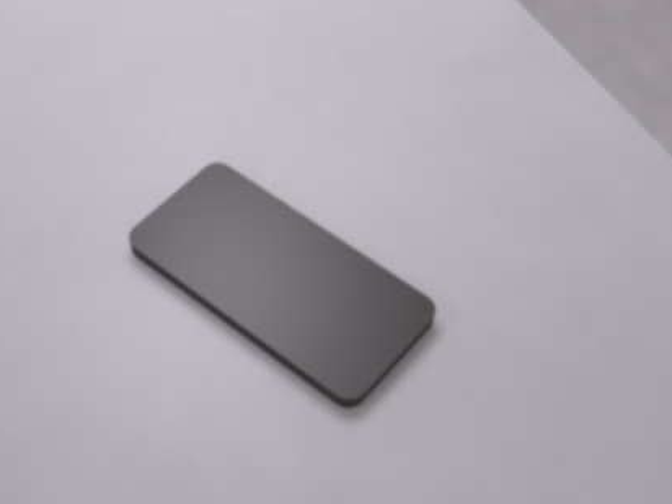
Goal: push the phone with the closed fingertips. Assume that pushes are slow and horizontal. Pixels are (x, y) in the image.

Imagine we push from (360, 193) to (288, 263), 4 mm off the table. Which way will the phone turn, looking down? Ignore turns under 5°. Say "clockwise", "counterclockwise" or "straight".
straight
